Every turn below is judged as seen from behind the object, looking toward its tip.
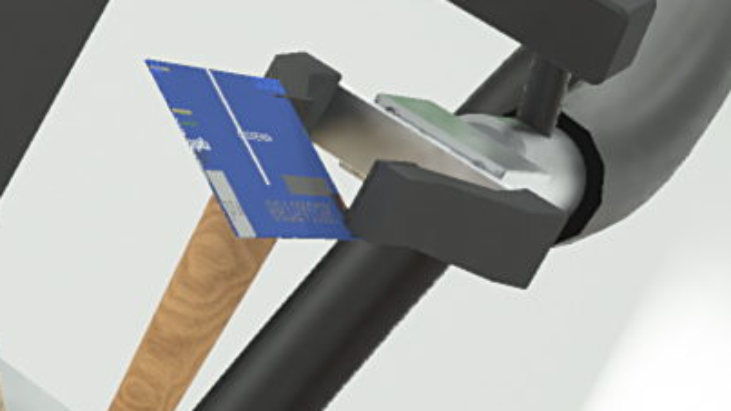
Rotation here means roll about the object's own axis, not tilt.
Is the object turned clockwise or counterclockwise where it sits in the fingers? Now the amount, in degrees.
counterclockwise, 29 degrees
